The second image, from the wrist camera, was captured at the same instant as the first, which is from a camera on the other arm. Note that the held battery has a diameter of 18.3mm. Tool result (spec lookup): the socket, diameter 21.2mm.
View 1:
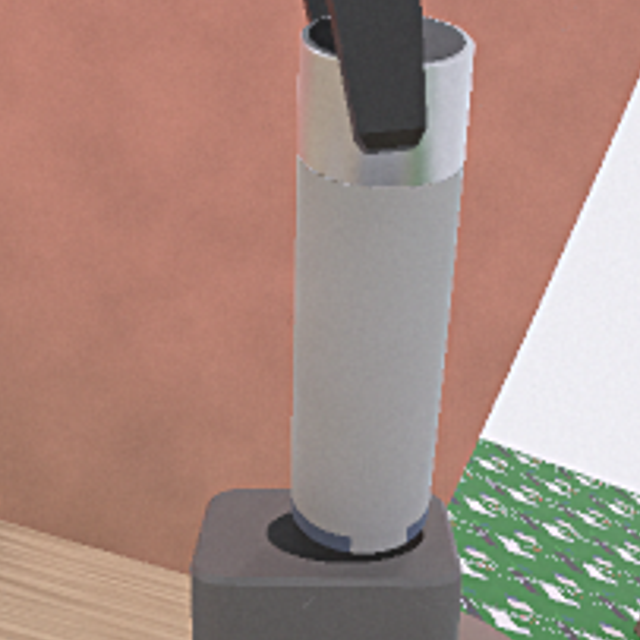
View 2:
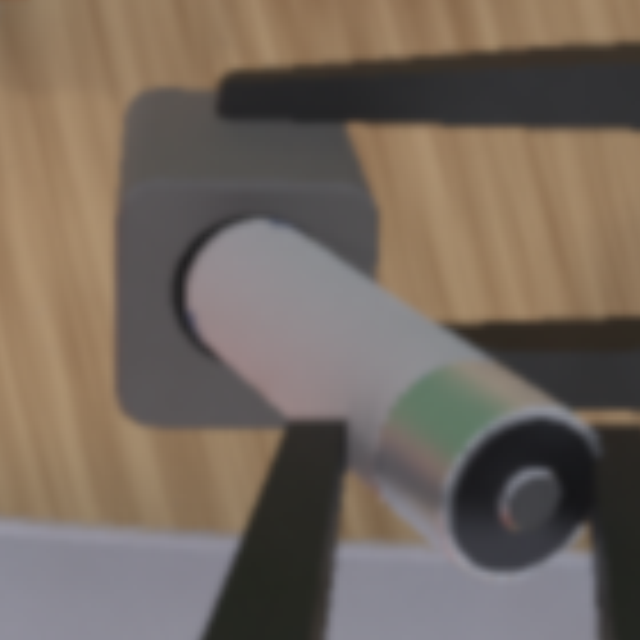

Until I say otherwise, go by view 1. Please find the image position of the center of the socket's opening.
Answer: (345, 532)
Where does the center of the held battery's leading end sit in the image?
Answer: (359, 508)
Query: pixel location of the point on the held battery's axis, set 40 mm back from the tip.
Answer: (375, 242)
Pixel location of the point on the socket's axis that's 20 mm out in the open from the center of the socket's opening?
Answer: (347, 387)
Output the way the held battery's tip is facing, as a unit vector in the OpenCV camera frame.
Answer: [-0.02, 0.79, 0.61]
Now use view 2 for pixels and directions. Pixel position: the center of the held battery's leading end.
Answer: (252, 288)
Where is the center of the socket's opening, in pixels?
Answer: (253, 292)
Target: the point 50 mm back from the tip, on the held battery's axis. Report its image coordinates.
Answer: (448, 438)
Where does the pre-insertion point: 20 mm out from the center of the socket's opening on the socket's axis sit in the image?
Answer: (262, 353)
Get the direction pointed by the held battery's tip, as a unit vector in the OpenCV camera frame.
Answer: [-0.47, -0.17, 0.87]
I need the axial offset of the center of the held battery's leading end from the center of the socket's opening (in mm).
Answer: 3.3 mm
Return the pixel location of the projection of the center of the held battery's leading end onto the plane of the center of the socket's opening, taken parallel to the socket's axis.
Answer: (251, 279)
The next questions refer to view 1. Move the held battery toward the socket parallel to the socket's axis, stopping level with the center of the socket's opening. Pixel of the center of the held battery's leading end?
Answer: (359, 531)
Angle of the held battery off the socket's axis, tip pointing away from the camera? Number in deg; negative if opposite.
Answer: +20
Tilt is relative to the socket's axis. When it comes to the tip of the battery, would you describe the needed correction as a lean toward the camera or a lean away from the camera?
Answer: Toward
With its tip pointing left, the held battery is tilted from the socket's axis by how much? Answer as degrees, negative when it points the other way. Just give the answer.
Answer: +2
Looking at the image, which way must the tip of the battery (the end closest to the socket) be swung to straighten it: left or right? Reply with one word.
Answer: right
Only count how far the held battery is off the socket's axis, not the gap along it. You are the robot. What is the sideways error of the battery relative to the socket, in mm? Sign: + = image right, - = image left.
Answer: +1.9 mm
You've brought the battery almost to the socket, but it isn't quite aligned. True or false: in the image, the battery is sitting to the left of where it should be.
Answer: False
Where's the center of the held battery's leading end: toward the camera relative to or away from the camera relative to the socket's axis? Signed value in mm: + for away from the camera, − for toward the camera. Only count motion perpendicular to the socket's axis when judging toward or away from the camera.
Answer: +0.4
